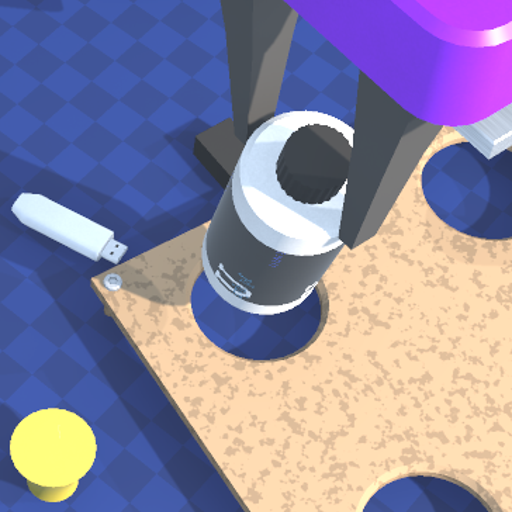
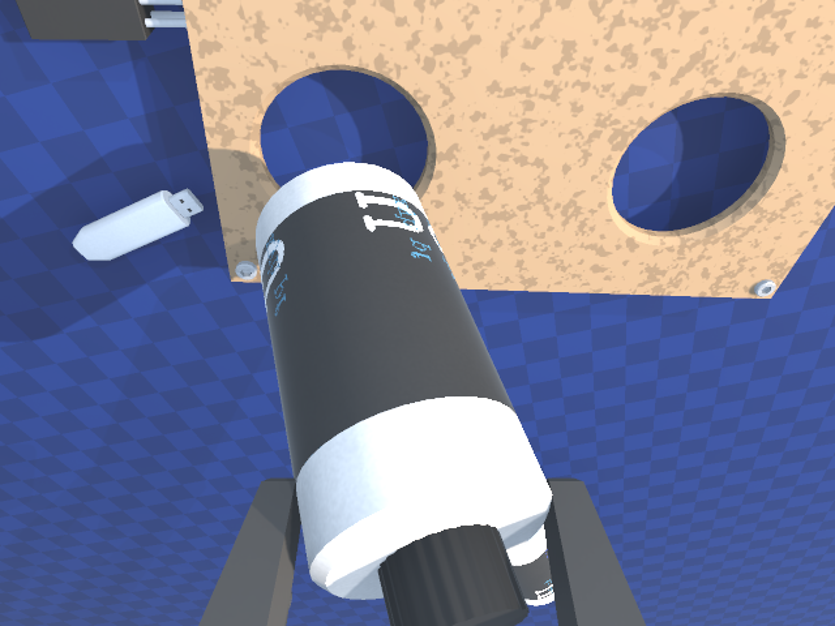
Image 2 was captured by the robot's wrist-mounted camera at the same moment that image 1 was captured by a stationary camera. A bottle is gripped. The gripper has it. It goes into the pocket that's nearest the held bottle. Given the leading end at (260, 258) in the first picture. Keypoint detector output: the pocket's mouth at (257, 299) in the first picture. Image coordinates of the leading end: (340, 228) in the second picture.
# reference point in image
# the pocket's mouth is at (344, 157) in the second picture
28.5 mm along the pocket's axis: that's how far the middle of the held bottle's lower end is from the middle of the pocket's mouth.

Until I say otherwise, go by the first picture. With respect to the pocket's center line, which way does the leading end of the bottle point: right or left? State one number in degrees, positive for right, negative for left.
-6
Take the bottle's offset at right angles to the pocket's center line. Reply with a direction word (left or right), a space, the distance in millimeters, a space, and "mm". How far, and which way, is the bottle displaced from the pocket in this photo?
left 2 mm
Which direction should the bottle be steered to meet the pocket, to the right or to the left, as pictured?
It should be steered to the right.
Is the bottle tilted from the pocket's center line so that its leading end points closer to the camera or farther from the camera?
Farther
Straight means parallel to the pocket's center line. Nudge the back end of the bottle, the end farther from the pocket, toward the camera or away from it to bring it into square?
Away from it
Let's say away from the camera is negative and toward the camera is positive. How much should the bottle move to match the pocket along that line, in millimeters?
-2 mm
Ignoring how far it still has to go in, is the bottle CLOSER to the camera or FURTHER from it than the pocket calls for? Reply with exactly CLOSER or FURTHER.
CLOSER
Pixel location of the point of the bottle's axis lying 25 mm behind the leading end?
(274, 233)
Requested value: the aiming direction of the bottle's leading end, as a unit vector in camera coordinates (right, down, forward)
[-0.06, 0.33, 0.94]
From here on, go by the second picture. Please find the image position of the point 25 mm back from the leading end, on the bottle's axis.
(363, 305)
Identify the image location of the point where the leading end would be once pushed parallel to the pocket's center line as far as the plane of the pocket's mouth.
(344, 166)
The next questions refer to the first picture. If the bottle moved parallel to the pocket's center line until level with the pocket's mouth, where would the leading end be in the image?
(250, 302)
